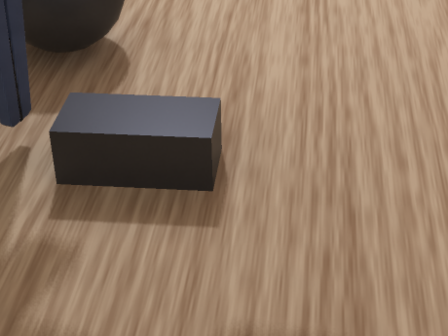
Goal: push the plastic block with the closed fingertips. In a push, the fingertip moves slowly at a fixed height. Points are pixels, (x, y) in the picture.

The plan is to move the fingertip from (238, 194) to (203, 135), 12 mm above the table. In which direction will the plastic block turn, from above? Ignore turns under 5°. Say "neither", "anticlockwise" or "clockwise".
anticlockwise

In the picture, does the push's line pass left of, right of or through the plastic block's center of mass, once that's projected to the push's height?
Right of it

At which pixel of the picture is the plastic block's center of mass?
(139, 140)

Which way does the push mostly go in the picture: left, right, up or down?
up
